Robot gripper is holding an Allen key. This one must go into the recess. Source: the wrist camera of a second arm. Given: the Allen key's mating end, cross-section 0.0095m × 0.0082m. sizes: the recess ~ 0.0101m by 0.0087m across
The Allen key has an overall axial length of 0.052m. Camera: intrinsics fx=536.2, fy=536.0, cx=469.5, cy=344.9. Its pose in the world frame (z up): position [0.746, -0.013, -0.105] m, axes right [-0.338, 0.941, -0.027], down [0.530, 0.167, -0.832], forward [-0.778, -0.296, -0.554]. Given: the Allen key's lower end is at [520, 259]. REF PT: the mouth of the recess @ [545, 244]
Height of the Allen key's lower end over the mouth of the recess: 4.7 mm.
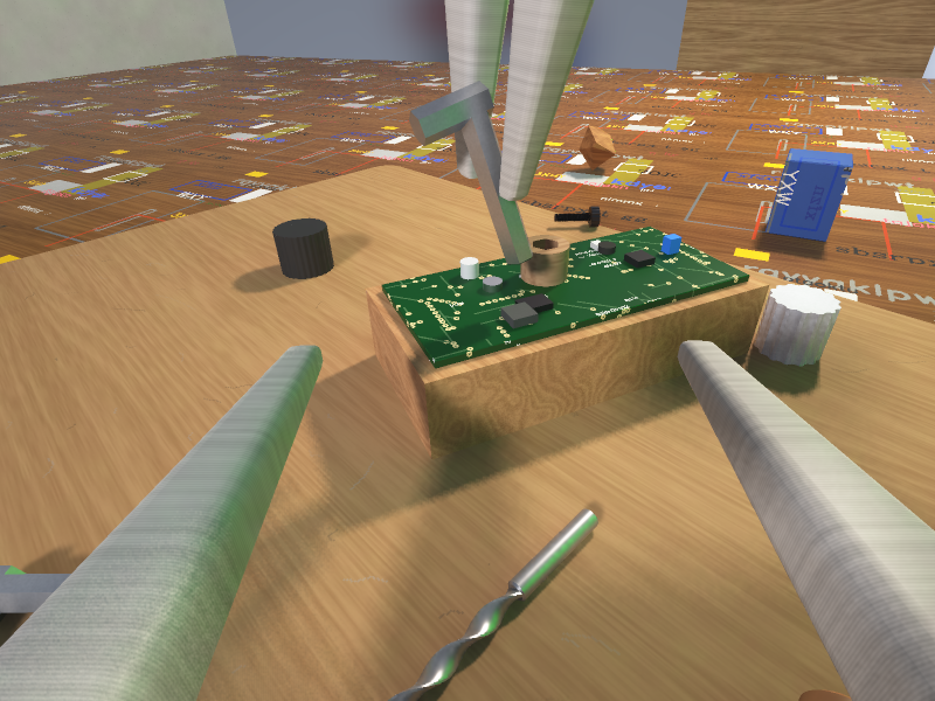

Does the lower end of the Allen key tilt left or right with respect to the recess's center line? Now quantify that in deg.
18° right
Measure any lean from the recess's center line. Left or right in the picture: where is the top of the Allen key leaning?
Left
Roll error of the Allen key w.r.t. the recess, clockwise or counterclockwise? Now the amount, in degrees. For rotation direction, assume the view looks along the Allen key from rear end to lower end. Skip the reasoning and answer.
2° counterclockwise
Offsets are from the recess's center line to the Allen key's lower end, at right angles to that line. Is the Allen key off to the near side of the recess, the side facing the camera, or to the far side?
near
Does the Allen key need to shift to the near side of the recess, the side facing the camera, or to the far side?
far
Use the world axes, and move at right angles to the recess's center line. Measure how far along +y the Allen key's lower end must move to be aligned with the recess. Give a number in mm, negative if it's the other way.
3
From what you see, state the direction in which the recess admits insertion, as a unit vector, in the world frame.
[0.00, 0.00, -1.00]
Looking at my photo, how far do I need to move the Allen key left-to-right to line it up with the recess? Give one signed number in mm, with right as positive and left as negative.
+8 mm
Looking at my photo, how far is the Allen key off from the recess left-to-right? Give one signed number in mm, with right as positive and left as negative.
-8 mm
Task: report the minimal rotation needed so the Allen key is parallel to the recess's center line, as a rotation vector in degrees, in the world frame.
[-18, -3, 0]
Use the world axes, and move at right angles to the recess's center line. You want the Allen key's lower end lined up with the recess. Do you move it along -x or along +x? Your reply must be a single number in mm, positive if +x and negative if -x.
-25
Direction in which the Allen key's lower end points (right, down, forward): [0.33, 0.81, 0.48]
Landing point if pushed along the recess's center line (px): [519, 272]
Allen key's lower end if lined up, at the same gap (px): [546, 231]
